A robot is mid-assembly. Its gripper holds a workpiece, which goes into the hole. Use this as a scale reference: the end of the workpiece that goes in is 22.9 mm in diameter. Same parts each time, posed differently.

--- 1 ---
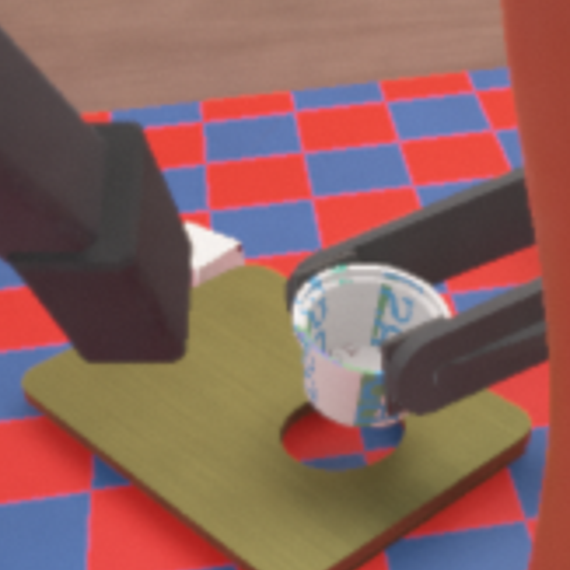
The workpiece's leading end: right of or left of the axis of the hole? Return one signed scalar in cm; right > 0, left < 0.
0.5
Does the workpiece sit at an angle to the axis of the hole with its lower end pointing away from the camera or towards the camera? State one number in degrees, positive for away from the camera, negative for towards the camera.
10
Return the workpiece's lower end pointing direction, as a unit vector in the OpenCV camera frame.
[-0.16, 0.70, 0.69]

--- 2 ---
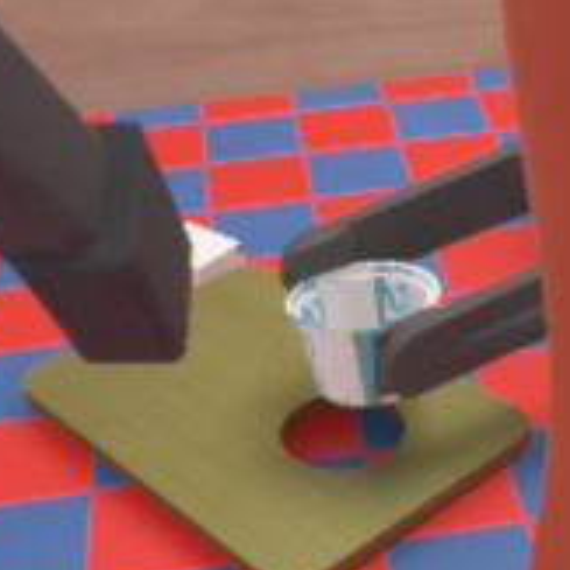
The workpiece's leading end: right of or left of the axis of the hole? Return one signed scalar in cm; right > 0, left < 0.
0.7
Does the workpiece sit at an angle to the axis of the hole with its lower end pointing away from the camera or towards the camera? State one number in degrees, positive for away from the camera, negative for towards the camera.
-7
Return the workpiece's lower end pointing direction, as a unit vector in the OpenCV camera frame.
[0.09, 0.87, 0.49]
